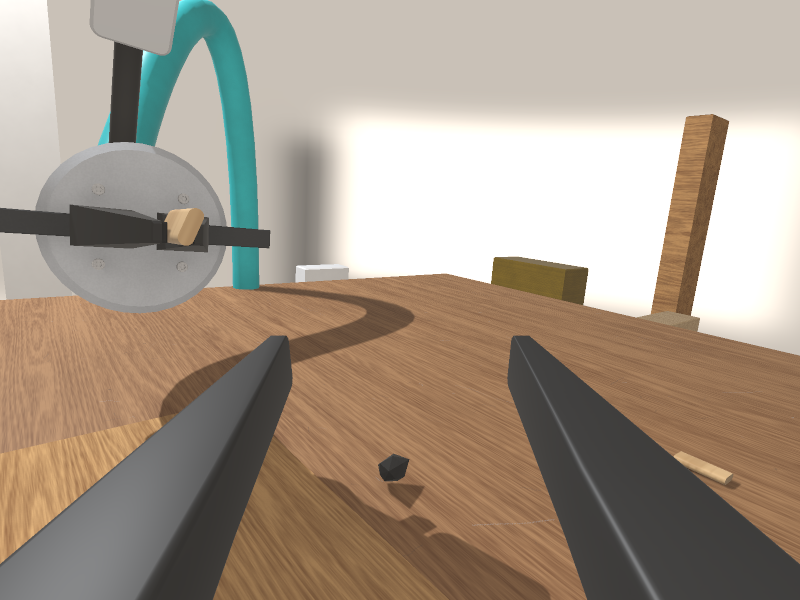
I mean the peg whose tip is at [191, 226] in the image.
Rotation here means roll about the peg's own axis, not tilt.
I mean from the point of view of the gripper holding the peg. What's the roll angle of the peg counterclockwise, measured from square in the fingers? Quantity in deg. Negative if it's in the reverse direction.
22
